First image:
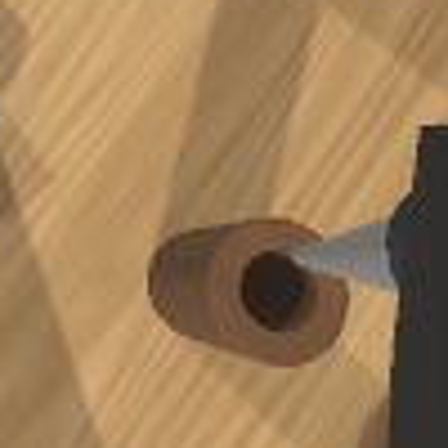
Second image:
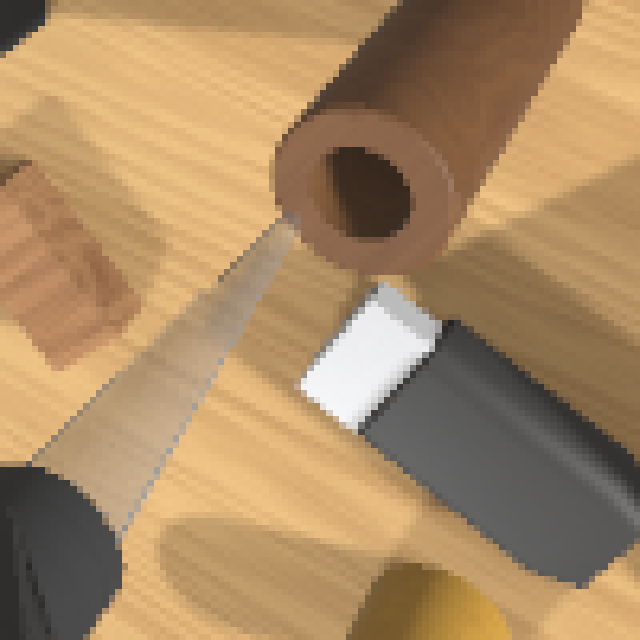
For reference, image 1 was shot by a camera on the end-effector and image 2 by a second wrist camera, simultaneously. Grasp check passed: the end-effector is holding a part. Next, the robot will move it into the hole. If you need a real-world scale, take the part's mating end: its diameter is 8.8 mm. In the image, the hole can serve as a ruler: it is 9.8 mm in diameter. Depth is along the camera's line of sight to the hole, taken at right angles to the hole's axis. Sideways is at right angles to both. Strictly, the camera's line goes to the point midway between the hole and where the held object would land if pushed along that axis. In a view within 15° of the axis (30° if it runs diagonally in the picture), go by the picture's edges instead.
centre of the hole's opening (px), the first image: [278, 291]
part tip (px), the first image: [299, 257]
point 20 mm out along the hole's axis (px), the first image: [324, 295]
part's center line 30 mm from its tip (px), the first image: [383, 255]
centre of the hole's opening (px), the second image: [360, 193]
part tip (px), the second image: [292, 220]
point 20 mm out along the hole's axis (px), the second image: [284, 298]
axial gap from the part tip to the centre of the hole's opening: 6.7 mm
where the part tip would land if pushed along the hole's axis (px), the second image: [317, 188]
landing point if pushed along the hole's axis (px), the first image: [284, 257]
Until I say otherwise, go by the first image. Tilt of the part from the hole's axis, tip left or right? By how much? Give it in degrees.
0.0°
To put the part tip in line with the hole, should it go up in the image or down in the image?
down
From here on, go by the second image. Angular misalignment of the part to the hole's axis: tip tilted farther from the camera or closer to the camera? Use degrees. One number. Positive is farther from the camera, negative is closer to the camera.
0.0
